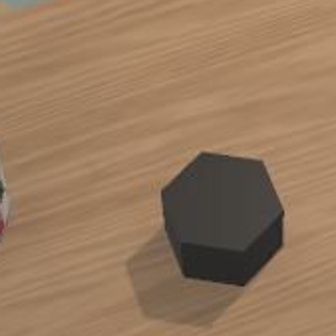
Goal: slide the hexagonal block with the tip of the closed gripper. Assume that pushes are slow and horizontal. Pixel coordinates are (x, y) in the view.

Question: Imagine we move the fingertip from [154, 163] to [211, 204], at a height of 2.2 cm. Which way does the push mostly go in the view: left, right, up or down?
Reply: right

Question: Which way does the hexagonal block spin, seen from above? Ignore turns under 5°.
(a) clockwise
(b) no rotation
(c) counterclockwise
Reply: b
